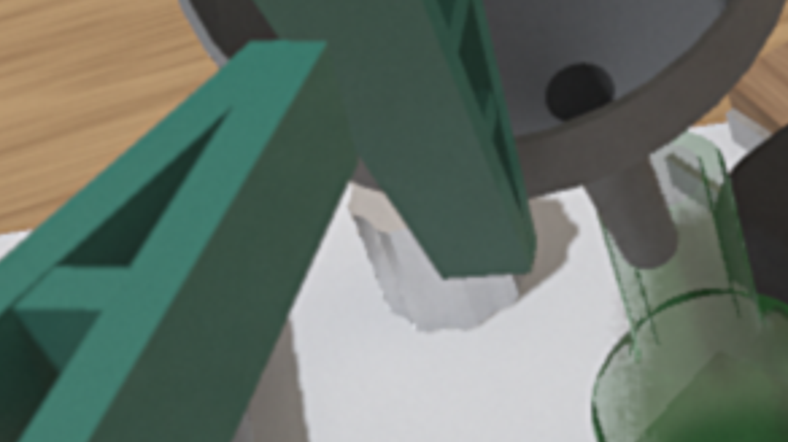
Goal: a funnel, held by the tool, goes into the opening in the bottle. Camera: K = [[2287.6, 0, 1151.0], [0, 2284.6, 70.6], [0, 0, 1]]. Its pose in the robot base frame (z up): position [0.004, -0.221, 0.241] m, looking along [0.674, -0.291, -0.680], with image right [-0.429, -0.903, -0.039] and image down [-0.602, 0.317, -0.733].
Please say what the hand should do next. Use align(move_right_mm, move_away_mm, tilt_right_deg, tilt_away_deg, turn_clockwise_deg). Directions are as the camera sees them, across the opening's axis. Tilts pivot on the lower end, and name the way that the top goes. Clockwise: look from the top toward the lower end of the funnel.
align(3.0, 13.3, 4, 20, 0)
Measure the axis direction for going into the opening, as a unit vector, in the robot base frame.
[0.00, 0.00, -1.00]
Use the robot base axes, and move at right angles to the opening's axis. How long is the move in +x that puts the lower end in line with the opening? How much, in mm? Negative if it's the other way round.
12.9
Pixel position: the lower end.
[649, 242]
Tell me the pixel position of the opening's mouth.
[658, 176]
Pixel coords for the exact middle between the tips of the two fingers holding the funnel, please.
[529, 41]
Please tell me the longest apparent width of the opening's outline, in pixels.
94 px
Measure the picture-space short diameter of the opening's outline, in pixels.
63 px
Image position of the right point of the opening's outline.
[703, 164]
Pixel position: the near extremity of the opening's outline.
[666, 207]
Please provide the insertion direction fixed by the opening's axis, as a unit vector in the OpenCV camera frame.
[0.04, 0.73, 0.68]
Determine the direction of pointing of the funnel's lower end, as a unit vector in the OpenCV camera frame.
[-0.02, 0.46, 0.89]
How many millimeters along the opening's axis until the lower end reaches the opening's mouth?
2.9 mm
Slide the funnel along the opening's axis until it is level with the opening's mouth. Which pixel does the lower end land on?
[653, 259]
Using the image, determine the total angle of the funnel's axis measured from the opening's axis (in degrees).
20°
